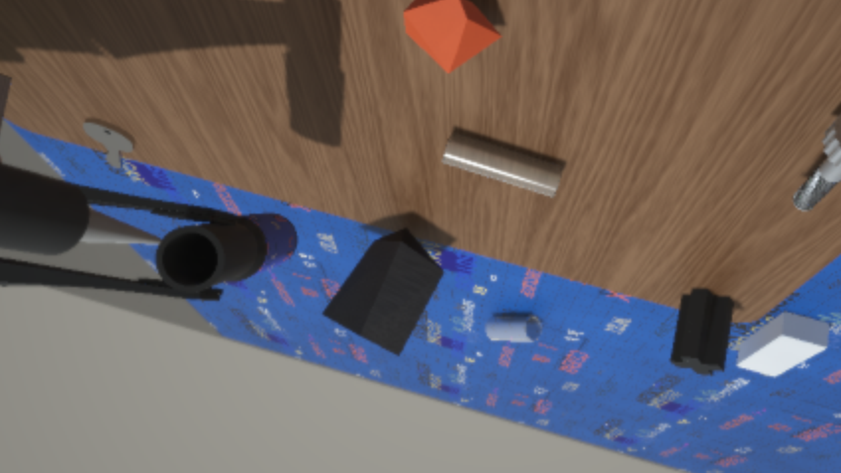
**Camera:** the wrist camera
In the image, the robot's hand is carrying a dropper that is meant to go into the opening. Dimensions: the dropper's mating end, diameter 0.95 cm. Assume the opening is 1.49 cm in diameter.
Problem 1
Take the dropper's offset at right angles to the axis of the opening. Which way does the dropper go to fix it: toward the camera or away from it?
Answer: Toward the camera, 4.2 mm.
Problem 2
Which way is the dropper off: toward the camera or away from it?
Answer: Away from the camera, 4.2 mm.
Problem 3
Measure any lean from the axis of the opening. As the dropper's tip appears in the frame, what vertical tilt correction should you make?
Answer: Tip tilted up
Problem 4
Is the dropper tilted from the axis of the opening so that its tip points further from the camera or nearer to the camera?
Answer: Nearer
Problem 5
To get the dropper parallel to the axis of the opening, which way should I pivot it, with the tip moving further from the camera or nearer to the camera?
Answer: Further
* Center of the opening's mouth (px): [190, 259]
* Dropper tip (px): [158, 240]
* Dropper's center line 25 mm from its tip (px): [97, 227]
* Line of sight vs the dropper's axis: 31.7 degrees
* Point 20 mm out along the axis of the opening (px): [164, 265]
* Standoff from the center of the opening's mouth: 9.1 mm
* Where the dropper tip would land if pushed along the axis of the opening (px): [170, 238]
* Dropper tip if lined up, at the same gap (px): [179, 261]
